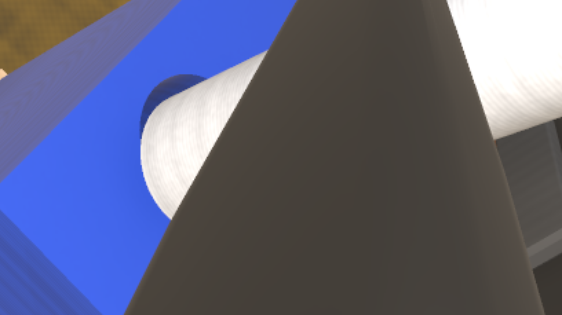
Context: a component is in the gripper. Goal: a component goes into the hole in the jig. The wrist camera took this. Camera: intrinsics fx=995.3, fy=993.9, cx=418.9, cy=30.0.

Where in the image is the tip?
(202, 162)
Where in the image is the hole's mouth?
(200, 141)
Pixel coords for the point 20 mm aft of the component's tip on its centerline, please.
(321, 113)
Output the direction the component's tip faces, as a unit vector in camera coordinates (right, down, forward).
[-0.76, 0.34, 0.56]
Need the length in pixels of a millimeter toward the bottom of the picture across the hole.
8.0
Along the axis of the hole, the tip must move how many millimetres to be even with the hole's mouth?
4.4 mm
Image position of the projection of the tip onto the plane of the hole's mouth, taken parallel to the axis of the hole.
(179, 172)
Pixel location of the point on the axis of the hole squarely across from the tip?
(222, 131)
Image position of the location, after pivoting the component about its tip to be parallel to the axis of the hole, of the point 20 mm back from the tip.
(320, 113)
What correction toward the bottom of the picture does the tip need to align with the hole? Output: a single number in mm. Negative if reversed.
-2.5
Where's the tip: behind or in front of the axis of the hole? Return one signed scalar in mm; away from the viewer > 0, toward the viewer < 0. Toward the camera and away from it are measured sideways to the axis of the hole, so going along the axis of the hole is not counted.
-4.9
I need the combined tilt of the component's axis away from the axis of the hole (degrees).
0
